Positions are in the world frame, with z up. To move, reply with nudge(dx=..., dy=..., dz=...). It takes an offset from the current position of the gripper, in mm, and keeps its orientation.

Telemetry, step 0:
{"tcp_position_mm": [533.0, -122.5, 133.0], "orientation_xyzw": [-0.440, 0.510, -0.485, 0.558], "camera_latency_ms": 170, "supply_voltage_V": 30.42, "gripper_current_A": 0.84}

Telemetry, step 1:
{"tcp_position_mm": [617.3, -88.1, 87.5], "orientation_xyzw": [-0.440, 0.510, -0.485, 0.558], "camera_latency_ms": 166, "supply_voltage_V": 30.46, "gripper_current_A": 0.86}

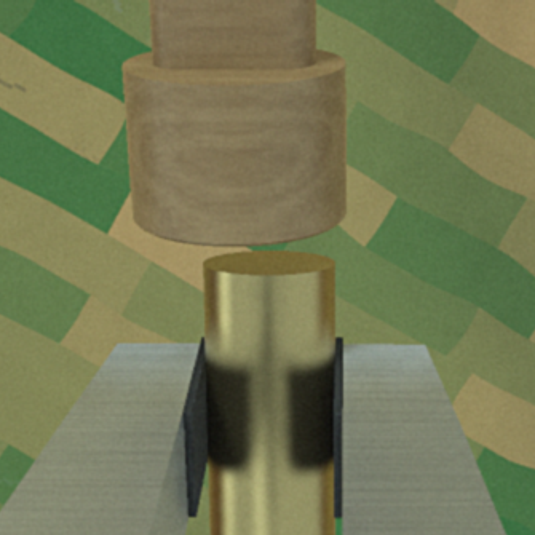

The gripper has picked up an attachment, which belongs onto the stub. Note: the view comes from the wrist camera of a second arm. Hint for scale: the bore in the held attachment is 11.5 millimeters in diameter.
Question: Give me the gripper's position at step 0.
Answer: [533.0, -122.5, 133.0]
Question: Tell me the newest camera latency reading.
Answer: 166 ms
